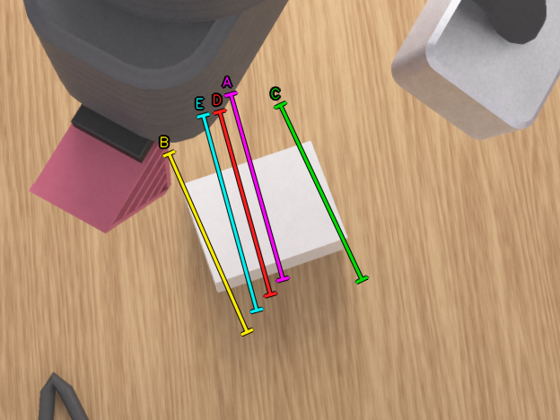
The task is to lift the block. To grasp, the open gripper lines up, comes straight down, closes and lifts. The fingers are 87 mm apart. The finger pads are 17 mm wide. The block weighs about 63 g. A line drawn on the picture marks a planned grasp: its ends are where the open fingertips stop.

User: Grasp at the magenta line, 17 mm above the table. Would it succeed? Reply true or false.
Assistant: true
